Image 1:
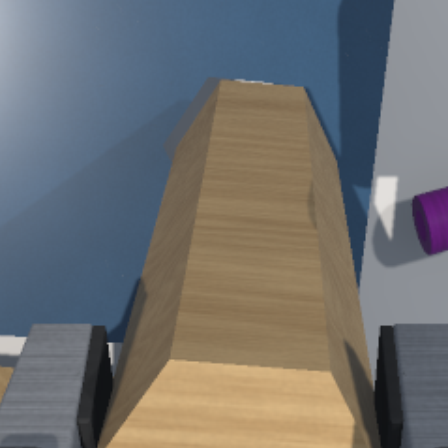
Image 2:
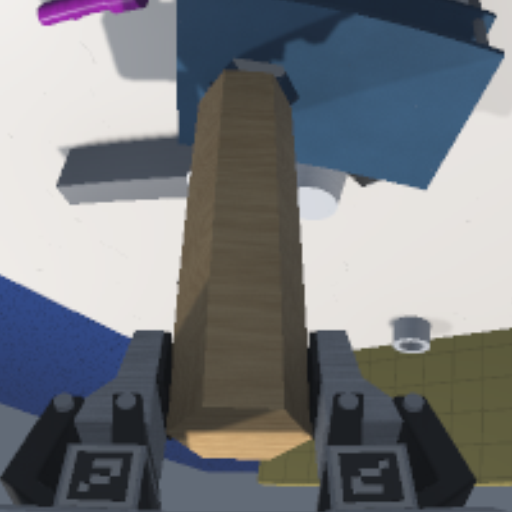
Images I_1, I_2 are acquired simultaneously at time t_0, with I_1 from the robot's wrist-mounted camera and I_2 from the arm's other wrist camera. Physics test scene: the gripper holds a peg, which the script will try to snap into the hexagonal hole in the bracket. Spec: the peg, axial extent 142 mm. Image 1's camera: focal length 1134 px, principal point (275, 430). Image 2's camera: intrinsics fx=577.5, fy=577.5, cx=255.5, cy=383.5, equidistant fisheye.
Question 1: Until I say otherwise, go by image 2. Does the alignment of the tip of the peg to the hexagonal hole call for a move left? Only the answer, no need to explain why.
no

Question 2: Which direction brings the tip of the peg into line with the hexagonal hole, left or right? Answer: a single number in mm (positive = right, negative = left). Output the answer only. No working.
2

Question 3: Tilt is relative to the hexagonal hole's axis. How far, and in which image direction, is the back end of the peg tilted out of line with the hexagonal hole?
6° to the right

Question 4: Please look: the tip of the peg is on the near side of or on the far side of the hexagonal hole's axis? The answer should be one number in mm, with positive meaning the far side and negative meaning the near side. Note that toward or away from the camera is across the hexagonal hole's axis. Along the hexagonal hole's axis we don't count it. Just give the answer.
1

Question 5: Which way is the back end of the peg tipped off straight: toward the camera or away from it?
The back end is tipped toward the camera.

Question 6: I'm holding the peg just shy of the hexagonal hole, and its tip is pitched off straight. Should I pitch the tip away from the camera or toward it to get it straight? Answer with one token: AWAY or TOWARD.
TOWARD
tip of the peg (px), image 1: (256, 154)
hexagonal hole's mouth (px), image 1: (242, 152)
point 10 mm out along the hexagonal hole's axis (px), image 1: (246, 156)
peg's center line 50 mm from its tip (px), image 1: (253, 227)
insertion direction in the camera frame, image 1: [-0.14, -0.32, 0.94]
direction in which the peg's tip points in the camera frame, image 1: [0.00, -0.49, 0.87]
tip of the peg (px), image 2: (245, 104)
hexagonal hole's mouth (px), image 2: (254, 90)
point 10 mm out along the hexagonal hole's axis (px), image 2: (251, 106)
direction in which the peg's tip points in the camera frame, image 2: [0.00, -0.88, 0.48]
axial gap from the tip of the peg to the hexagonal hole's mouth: 9 mm
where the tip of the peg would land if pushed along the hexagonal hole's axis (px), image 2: (248, 90)
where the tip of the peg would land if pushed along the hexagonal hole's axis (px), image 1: (252, 151)
